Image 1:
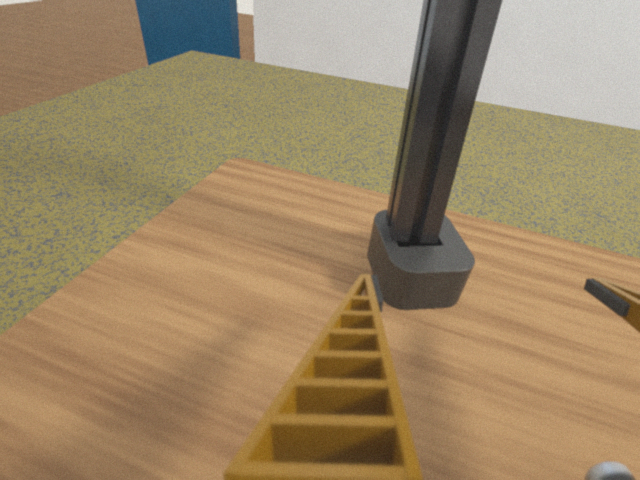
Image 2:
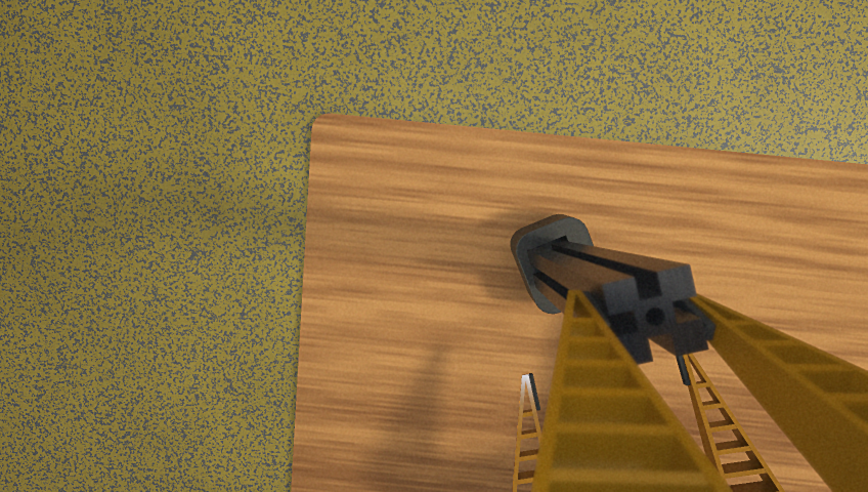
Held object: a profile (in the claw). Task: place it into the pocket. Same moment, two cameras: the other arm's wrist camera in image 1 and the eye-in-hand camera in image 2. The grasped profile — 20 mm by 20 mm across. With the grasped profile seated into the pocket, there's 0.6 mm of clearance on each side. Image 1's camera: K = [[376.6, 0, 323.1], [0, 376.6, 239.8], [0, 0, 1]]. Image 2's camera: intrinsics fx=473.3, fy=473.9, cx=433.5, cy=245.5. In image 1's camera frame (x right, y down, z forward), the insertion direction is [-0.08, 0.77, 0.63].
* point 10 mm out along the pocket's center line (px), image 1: (418, 213)
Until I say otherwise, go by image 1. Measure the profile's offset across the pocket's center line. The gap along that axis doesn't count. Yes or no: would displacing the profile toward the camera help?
No
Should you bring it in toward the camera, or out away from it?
Out away from it
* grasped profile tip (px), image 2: (550, 264)
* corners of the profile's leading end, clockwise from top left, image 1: (385, 217), (426, 220), (436, 243), (391, 240)
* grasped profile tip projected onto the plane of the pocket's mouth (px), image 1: (409, 232)
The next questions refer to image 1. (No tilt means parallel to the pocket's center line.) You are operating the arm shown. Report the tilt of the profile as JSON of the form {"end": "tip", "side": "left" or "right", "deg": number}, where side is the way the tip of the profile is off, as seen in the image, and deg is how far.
{"end": "tip", "side": "right", "deg": 3}
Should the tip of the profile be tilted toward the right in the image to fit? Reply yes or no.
no
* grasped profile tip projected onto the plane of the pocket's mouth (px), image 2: (549, 264)
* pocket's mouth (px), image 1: (413, 231)
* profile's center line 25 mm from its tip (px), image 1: (421, 179)
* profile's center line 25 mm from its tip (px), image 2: (560, 269)
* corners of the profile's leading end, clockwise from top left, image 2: (526, 249), (565, 240), (574, 278), (535, 287)
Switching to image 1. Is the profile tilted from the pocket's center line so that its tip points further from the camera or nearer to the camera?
nearer
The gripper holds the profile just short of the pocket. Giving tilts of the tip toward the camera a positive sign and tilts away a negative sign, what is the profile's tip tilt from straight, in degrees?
+5°
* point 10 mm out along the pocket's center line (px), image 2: (558, 265)
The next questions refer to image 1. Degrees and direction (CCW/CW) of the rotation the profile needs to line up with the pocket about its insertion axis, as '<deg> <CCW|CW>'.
9 CCW
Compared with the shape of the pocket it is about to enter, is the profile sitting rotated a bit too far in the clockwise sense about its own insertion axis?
Yes
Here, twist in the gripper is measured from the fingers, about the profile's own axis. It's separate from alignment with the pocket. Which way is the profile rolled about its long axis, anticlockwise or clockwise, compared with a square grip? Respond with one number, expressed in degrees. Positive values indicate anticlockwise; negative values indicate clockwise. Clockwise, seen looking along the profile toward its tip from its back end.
14
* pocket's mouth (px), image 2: (553, 261)
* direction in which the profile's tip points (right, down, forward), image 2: [0.07, -0.05, 1.00]
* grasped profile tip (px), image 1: (410, 229)
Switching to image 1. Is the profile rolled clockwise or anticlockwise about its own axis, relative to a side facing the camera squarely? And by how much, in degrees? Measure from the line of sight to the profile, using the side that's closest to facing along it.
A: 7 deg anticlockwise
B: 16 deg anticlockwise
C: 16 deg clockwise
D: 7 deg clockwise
B
